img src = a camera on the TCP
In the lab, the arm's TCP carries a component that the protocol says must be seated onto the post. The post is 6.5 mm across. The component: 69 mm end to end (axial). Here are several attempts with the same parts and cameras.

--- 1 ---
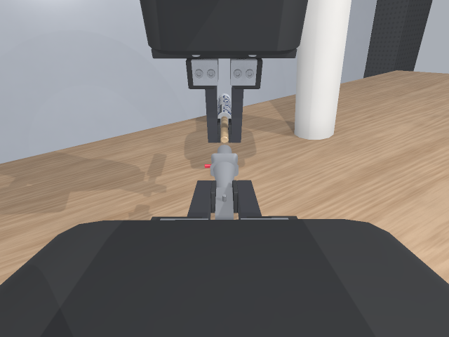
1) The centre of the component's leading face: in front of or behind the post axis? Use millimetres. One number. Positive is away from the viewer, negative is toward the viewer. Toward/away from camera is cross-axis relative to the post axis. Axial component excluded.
0.0

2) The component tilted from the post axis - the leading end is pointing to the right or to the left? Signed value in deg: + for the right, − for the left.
0

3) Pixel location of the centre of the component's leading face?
(224, 150)

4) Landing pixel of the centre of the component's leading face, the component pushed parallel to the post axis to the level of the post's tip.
(224, 140)

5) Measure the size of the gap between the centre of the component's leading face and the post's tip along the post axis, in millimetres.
16.2 mm

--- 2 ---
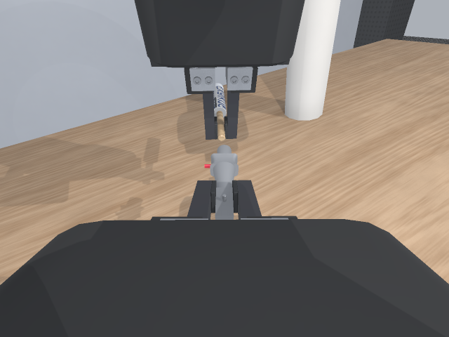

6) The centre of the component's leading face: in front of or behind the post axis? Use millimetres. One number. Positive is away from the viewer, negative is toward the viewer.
-8.3

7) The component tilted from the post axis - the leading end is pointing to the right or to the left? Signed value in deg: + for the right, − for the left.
3

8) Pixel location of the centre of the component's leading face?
(224, 150)

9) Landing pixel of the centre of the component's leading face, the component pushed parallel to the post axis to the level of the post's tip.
(222, 130)

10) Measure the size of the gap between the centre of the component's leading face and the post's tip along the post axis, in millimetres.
27.1 mm

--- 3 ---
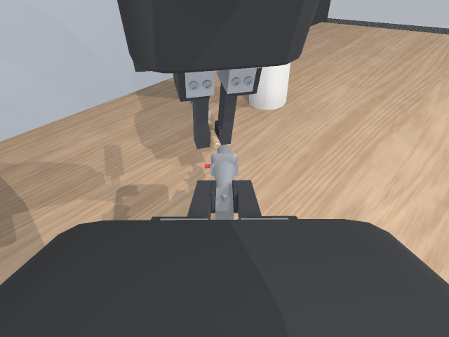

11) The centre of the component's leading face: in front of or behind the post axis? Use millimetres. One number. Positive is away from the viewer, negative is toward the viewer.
1.3

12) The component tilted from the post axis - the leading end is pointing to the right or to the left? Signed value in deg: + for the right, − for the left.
13

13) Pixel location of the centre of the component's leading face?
(224, 150)

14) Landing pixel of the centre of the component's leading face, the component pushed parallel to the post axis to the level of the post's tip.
(222, 146)

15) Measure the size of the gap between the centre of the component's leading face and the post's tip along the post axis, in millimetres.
5.5 mm

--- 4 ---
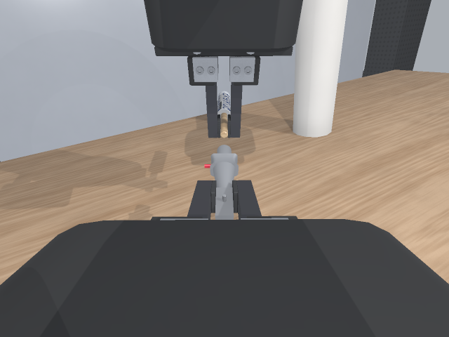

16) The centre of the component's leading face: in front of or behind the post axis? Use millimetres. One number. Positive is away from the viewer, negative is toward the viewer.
0.0

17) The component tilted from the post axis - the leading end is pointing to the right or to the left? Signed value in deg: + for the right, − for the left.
0

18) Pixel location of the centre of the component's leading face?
(224, 150)

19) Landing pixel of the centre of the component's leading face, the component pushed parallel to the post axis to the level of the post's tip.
(224, 135)

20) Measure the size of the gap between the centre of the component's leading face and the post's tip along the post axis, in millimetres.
25.3 mm

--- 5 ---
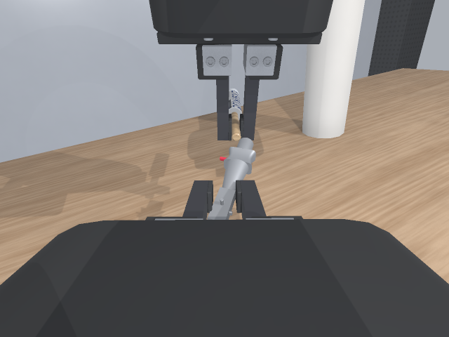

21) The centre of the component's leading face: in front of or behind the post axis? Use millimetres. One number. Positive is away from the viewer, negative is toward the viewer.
3.3

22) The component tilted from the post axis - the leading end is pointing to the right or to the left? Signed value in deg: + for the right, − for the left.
18

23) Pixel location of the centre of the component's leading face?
(246, 143)

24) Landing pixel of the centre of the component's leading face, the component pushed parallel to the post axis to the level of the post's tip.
(245, 140)

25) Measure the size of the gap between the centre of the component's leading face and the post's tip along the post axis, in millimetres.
4.0 mm

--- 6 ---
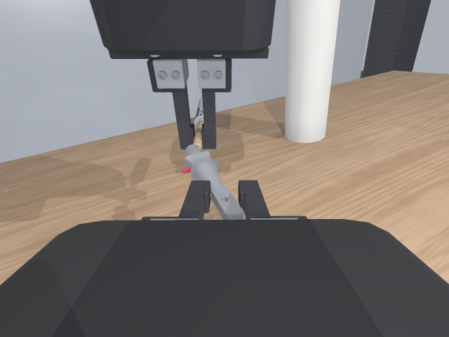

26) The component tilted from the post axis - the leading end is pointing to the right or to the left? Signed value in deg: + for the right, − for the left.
-25

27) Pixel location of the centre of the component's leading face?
(191, 150)

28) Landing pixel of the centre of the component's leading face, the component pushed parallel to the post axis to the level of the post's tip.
(192, 146)

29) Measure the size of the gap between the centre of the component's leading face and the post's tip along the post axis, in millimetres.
5.5 mm

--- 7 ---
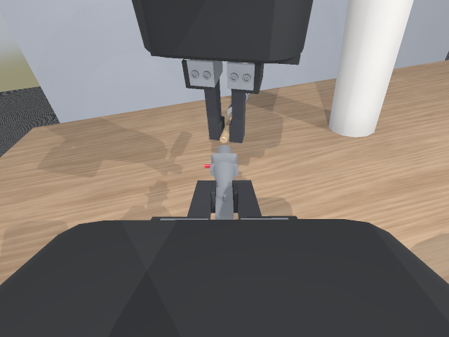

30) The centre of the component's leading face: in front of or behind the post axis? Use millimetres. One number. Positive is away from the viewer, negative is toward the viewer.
-1.7

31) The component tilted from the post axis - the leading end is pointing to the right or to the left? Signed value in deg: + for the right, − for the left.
-10

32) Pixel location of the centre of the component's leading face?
(224, 150)

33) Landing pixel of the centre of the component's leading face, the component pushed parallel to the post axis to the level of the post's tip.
(227, 140)

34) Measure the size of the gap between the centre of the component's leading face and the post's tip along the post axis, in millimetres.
13.0 mm

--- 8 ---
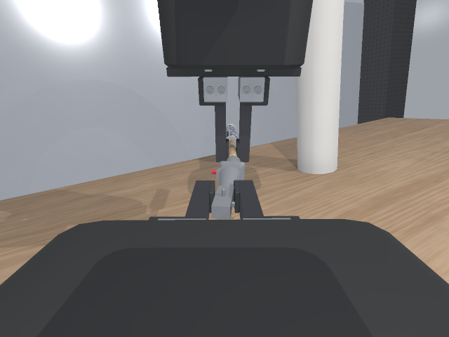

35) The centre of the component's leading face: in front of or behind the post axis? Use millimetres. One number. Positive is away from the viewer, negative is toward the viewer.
-0.1

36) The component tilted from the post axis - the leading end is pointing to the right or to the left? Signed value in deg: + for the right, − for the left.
7

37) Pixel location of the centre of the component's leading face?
(233, 162)

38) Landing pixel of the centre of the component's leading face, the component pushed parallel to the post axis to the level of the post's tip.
(233, 157)

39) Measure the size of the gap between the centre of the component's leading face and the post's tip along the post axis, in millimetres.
9.2 mm
